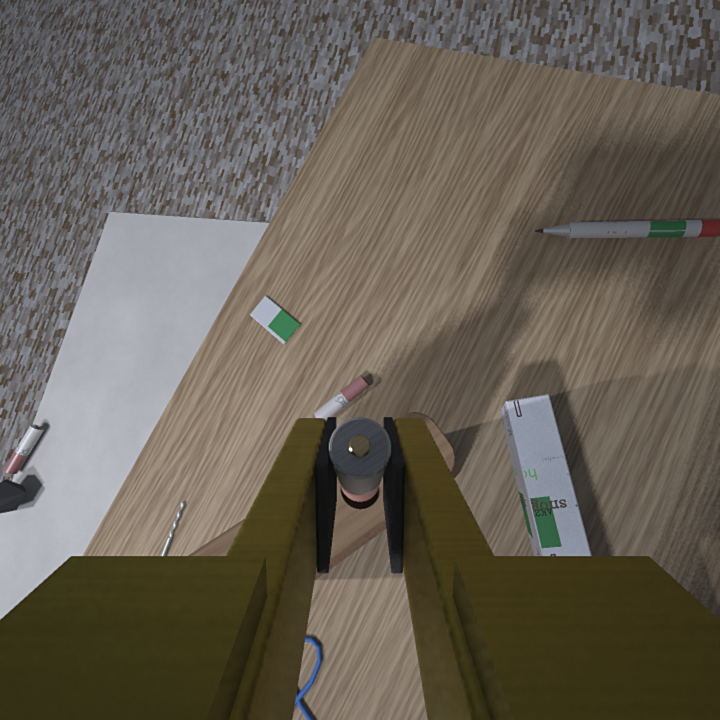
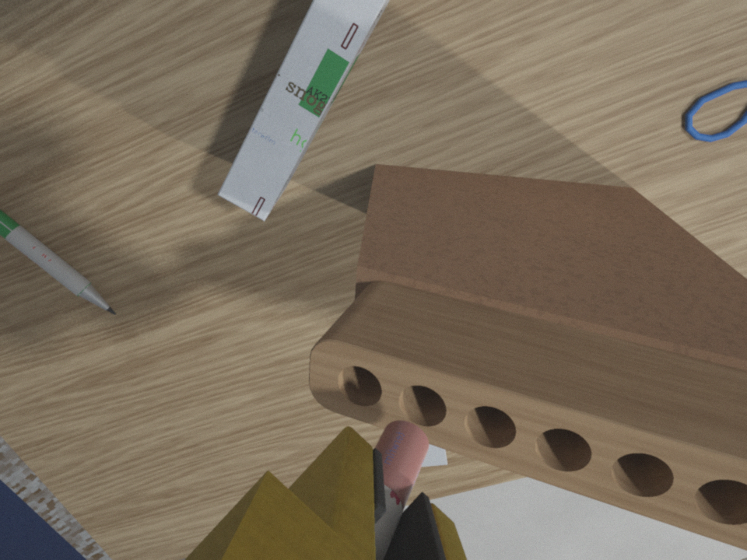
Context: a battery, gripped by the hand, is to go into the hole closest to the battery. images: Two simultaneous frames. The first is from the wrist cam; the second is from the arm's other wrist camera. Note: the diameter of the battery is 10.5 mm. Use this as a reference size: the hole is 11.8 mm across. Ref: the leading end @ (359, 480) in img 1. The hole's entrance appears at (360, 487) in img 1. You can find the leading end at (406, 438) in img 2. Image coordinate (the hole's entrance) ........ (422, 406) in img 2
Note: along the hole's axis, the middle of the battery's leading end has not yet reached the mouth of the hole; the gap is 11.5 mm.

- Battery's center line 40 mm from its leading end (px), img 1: (359, 451)
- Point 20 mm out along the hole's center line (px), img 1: (360, 478)
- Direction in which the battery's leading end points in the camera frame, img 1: [0.00, 0.40, 0.92]
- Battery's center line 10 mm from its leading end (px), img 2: (391, 470)
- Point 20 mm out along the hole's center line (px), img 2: (395, 463)
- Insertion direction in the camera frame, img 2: [0.37, -0.40, 0.84]
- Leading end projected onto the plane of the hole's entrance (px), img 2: (421, 407)
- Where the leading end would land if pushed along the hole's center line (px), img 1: (359, 486)
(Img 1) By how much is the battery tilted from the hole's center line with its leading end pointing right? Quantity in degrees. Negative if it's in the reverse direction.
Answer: 0
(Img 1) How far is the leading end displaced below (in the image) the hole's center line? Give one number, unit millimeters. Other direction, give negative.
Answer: -0.5
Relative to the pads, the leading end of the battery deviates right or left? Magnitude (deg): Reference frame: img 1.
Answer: 0 deg
